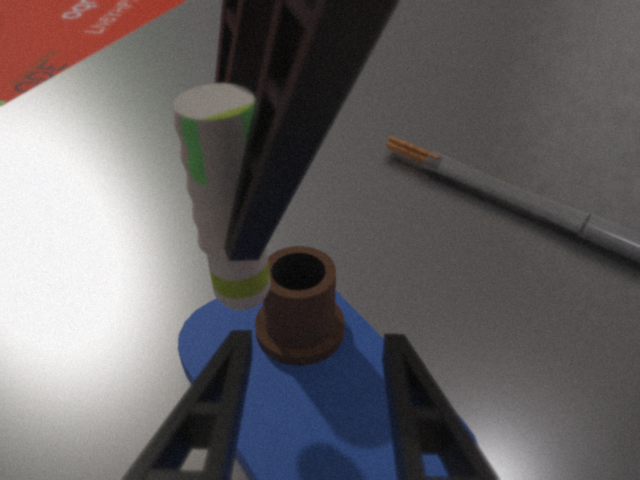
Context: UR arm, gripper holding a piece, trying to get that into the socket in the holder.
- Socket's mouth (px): [298, 270]
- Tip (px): [243, 294]
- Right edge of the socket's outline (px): [325, 268]
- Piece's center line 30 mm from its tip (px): [220, 145]
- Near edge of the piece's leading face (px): [243, 310]
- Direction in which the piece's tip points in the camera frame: [0.03, 0.78, 0.63]
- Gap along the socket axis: 1.8 mm
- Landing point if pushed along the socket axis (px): [244, 301]
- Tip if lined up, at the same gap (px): [298, 263]
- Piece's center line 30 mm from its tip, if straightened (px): [226, 149]

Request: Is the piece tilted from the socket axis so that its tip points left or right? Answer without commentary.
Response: Right

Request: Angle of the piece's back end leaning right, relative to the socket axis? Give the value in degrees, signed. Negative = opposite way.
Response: -2

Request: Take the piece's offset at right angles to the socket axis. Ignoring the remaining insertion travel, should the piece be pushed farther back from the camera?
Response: Yes.

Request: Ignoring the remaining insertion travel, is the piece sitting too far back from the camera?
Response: No.

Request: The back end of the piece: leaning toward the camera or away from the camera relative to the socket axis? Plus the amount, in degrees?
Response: Away, 2°

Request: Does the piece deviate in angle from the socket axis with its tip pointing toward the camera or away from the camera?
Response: Toward

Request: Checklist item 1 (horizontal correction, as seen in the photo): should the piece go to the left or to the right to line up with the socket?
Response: Right

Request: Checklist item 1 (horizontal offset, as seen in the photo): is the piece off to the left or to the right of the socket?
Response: Left
